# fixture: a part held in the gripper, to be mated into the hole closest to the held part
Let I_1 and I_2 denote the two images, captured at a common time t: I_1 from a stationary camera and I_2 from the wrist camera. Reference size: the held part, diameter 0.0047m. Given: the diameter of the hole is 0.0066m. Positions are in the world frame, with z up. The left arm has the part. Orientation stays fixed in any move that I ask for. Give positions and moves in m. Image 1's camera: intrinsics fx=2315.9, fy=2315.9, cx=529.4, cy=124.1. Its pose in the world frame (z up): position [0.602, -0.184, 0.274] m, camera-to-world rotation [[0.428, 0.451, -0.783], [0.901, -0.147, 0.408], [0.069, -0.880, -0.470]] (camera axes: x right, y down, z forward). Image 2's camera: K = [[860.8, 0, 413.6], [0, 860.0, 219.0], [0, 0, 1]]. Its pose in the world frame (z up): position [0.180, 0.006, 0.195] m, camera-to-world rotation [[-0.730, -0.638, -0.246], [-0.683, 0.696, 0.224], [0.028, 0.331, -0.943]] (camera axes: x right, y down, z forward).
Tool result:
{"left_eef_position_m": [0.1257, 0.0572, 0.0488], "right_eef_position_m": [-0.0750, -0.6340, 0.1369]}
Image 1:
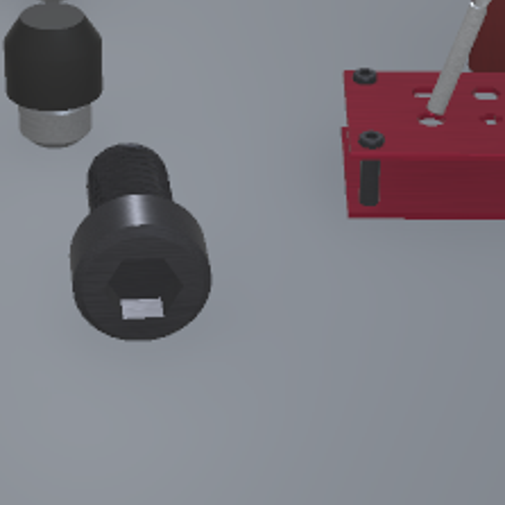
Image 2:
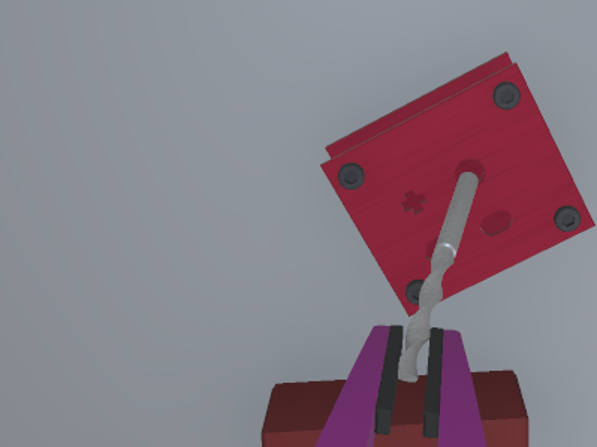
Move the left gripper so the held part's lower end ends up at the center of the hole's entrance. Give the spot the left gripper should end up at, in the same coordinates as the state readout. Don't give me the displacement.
[0.1260, 0.0562, 0.0470]
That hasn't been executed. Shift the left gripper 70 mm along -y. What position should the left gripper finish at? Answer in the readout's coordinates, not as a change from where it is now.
[0.1257, -0.0128, 0.0488]
